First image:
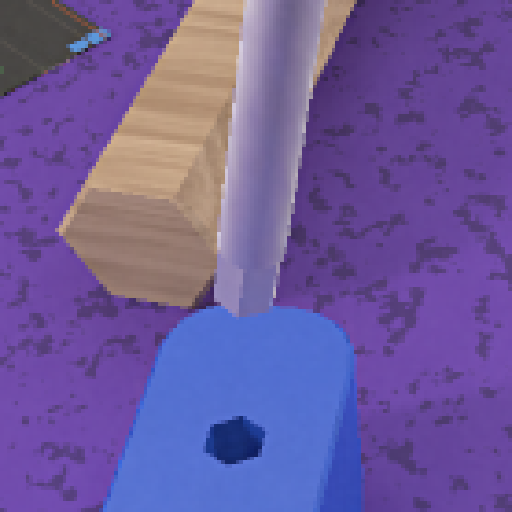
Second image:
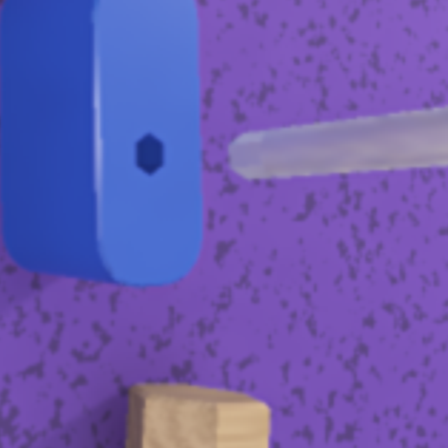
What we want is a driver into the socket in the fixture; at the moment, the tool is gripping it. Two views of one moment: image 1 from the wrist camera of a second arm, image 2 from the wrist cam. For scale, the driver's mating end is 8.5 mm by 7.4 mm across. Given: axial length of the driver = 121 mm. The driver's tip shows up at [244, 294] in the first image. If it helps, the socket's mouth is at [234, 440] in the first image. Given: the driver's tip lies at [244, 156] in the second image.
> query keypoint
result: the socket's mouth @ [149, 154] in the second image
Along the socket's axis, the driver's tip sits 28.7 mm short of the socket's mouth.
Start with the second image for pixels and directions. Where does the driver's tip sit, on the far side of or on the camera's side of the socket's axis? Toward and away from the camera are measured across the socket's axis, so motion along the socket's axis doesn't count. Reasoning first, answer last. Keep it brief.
The second image: tip at [244, 156], socket at [149, 154]
The first image: tip at [244, 294], socket at [234, 440]
Let g be the gap along the axis, d the offset away from the second image's camera, and s the offset downward in the second image
s ≈ 0.2 mm
In the second image it looks 16.9 mm out along the axis: 0.69 g + 0.73 d = 16.9
In the first image it looks 3.8 mm across the axis (right is positive): -0.94 d + 0.34 s = 3.8
Solving: g = 28.7 mm, d = -4.0 mm
So: Camera's side

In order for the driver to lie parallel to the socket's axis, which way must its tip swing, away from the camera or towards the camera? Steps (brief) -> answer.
If it were straight, the driver would be seen about 48° from end-on
It's seen about 37° from end-on
Its tail end leans 48 - 37 = 11° towards the camera, so its tip points away from the camera
So: Towards

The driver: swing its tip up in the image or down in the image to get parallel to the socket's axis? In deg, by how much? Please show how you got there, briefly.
Tip at [244, 156]
30 mm back along its center line: [360, 144]
If it were straight, that would be at [388, 158]
The difference has a component of 13.3 px up in the image
At about 6.22 px/mm, that's 13.3 / 6.22 = 2.1 mm
Its tail end leans asin(2.1 / 30) = 4° that way, so its tip points down in the image
So: Up, 4 degrees
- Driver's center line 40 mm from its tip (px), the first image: [276, 66]
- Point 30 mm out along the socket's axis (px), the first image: [213, 285]
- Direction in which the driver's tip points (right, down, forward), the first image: [-0.16, 0.67, 0.73]
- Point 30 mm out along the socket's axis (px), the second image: [265, 155]
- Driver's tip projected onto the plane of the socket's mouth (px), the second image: [135, 154]
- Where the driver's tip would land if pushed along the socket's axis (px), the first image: [263, 442]
